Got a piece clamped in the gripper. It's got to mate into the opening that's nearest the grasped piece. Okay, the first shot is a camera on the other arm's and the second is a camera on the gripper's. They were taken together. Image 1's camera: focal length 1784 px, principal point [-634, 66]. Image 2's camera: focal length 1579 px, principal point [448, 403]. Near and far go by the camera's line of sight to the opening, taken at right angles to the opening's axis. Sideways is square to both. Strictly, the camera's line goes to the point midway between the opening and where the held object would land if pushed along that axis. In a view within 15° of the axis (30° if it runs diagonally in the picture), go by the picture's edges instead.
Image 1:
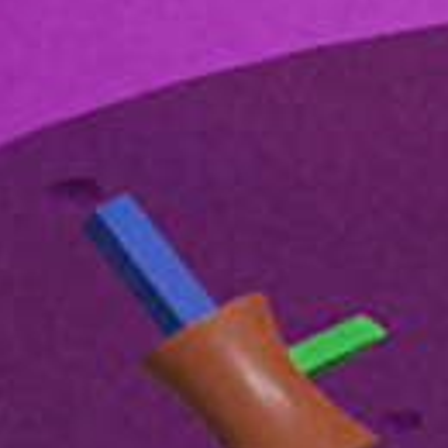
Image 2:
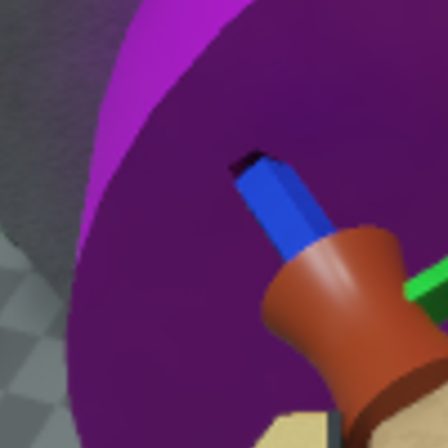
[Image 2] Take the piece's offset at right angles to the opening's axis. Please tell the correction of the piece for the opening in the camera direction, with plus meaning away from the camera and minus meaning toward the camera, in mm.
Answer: +3.4 mm

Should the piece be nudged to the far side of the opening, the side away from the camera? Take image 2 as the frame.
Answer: Yes

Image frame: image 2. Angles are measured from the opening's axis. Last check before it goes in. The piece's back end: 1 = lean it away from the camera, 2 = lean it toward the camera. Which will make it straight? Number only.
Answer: 1

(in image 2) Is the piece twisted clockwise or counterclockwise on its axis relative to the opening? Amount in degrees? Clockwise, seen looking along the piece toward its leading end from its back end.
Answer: clockwise, 5 degrees

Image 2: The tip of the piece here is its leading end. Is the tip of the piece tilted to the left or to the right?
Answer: The tip is tilted to the left.

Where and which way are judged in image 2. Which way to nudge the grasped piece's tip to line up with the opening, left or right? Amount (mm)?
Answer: left, 0.3 mm
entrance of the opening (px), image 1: [72, 194]
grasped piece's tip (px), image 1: [106, 210]
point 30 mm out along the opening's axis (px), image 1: [140, 431]
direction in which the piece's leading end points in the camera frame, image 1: [-0.42, -0.76, 0.49]
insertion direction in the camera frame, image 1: [0.03, -0.75, 0.66]
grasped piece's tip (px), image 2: [262, 180]
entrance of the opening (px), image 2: [259, 173]
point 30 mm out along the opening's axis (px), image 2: [242, 404]
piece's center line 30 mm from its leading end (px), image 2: [402, 387]
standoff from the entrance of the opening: 4.3 mm
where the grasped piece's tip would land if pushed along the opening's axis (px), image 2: [264, 149]
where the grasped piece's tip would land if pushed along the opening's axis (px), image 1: [96, 178]

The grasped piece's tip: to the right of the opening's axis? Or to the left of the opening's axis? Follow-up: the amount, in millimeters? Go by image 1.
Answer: right, 2.9 mm

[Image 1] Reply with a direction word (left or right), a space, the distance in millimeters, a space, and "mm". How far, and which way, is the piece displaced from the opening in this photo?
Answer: right 2.9 mm
